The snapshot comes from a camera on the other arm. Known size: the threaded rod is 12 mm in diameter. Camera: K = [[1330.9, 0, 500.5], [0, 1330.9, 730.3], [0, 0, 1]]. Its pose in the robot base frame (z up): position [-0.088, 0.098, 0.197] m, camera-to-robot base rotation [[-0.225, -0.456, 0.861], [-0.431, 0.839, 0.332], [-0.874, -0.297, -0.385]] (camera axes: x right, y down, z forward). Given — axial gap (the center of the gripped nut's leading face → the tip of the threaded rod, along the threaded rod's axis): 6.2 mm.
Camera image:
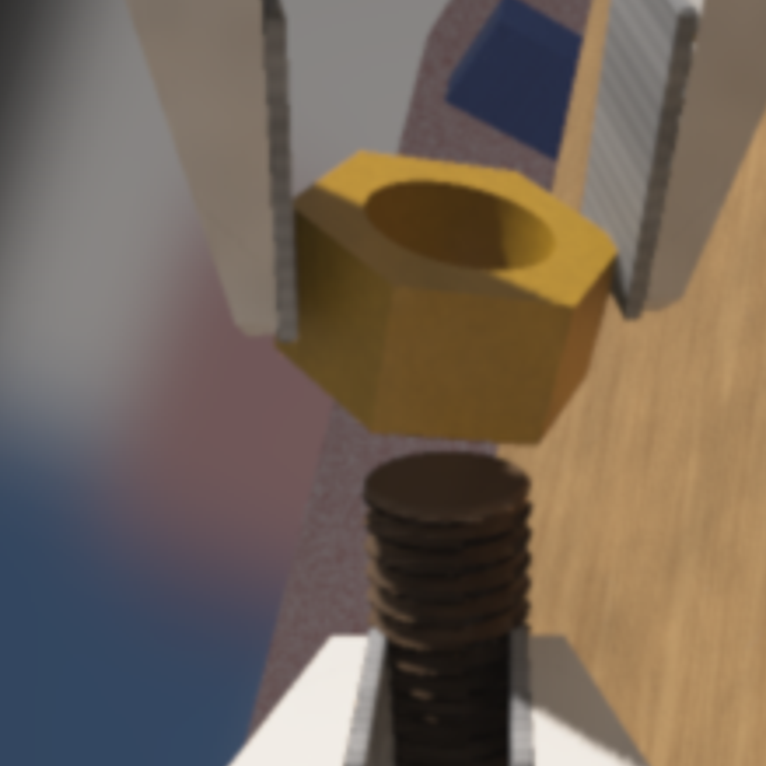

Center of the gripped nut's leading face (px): [434, 365]
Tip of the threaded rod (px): [447, 477]
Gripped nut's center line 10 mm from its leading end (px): [460, 226]
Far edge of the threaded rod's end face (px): [446, 449]
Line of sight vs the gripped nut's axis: 61.5°
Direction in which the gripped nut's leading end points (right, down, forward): [-0.20, 0.71, 0.68]
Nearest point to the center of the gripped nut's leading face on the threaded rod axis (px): [445, 388]
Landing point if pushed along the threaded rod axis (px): [436, 451]
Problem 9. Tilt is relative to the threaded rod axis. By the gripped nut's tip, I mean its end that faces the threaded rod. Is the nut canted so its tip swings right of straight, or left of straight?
Left
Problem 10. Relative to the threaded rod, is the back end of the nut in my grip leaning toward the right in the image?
Yes
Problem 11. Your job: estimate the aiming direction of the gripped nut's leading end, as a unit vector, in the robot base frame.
[0.31, 0.90, -0.30]
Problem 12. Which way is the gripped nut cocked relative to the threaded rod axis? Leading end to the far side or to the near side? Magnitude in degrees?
12.7° to the far side
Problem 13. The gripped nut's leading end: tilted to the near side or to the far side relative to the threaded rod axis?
Far side
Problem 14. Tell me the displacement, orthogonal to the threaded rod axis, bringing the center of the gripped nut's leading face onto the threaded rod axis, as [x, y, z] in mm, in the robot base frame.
[-5.3, 0.4, 0.1]
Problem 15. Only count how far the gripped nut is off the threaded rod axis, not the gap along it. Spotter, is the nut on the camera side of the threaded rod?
No
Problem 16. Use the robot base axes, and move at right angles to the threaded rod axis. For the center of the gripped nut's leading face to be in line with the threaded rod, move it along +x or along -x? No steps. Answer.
-x
